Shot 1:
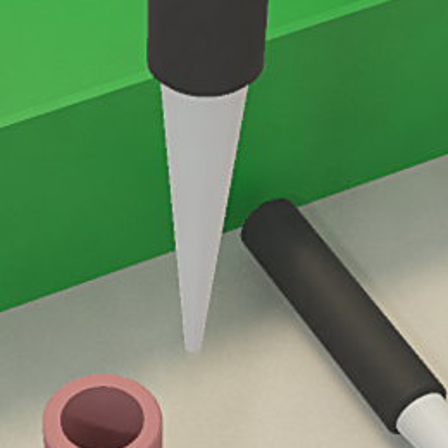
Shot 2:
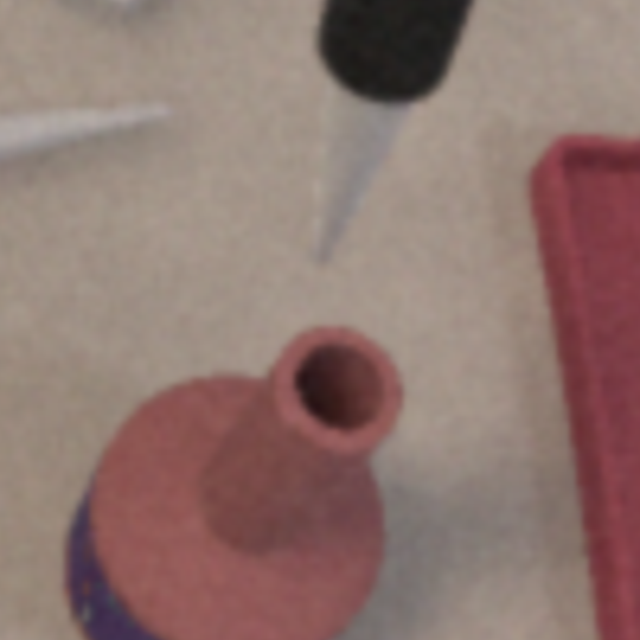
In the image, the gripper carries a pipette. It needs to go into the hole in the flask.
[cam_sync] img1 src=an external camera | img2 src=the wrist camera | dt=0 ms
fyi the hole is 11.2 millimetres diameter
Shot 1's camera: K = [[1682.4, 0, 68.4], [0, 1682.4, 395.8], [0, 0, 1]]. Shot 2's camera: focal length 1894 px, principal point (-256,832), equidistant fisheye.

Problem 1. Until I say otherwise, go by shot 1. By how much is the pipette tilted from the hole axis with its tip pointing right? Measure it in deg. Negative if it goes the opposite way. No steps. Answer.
-1

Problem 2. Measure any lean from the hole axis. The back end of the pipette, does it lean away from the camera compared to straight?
Yes

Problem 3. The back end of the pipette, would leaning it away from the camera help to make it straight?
No

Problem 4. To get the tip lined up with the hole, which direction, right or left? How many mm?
12.0 mm left

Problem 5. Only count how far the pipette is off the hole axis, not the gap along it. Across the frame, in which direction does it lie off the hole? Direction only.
right

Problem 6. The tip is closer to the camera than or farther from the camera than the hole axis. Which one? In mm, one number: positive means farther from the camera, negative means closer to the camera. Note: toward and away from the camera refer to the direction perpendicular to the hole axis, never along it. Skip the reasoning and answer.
6.5

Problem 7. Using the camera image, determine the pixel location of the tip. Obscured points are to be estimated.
(193,347)

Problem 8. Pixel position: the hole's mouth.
(102,419)

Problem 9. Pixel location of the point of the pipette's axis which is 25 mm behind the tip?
(199,196)

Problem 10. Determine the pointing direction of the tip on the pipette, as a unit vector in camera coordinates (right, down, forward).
[0.02, 0.71, 0.71]

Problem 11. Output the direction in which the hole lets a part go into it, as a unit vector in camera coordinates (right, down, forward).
[0.04, 0.62, 0.78]

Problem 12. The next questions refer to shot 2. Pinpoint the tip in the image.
(320,258)

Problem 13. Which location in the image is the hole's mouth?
(340,386)

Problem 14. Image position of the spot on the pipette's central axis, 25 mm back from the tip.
(353,149)

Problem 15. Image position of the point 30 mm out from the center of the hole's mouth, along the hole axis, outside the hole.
(417,283)

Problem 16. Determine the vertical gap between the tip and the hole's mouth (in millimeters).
6.9

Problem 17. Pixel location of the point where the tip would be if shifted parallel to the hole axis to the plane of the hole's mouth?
(305,282)

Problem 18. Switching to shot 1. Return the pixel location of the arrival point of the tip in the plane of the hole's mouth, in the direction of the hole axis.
(192,380)
